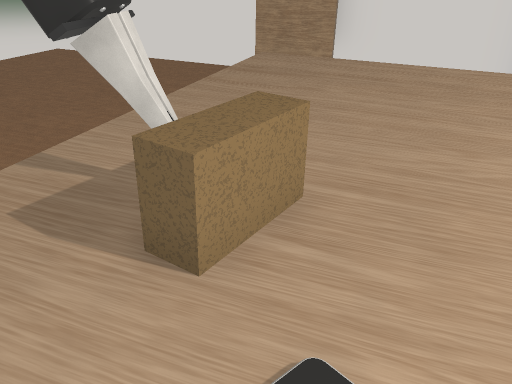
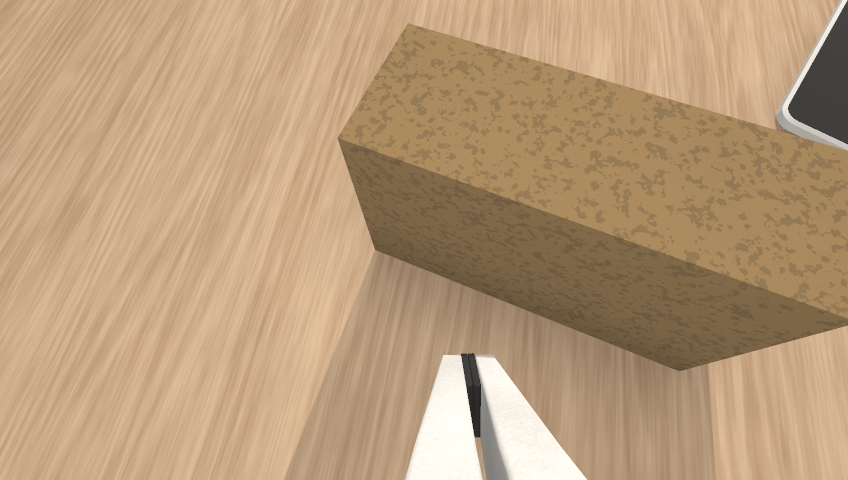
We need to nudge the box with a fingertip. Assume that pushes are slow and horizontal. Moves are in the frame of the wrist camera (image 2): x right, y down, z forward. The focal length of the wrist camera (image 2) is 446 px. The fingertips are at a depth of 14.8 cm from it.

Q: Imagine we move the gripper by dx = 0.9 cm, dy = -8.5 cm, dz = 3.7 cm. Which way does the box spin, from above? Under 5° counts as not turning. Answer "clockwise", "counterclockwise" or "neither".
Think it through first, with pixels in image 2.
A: The push goes from (467, 376) to (481, 143).
In image 2, it goes mostly up.
The center of mass is at (557, 215). Projected to the push's height, it's at (564, 201).
The push's line passes left of the center of mass.
Pushing up, left of the center of mass, turns it clockwise.
Answer: clockwise
